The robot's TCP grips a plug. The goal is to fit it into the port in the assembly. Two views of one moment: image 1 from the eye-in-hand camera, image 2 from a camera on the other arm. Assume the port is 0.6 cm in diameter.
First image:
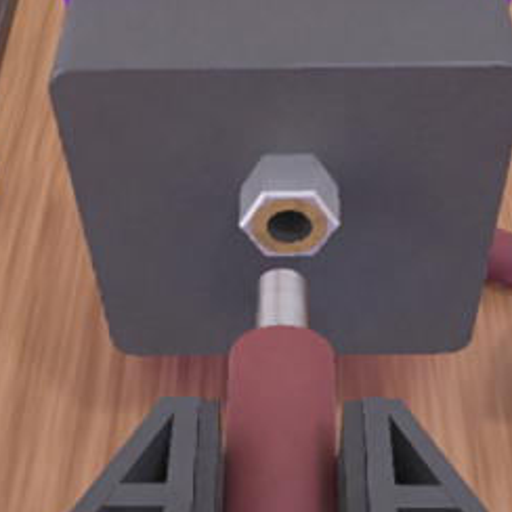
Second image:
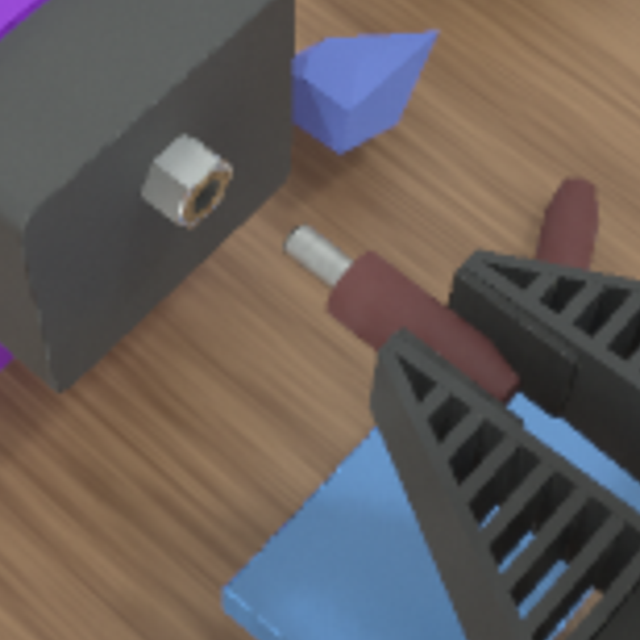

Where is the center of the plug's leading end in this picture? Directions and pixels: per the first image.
(282, 281)

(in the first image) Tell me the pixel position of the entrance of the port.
(289, 226)

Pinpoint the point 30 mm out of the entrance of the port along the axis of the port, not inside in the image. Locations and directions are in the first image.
(289, 416)

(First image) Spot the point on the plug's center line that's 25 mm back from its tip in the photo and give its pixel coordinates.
(280, 473)

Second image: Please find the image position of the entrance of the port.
(205, 196)

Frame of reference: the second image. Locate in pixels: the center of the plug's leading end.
(292, 237)

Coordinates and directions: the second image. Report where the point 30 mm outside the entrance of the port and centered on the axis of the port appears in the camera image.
(358, 314)

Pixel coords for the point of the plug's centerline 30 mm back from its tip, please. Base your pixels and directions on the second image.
(455, 363)

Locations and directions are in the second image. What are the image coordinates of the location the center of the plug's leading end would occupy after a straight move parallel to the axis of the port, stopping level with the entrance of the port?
(201, 167)

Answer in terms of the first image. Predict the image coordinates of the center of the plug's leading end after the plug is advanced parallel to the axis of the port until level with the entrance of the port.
(282, 175)

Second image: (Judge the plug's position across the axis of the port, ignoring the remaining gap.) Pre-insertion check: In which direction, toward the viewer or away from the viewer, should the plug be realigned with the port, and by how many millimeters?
Away from the viewer, 8.2 mm

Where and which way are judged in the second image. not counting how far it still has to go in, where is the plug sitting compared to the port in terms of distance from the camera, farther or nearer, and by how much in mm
nearer, 8.2 mm

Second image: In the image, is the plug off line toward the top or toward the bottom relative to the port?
Toward the top

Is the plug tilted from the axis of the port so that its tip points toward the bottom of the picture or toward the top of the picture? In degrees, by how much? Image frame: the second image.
0°
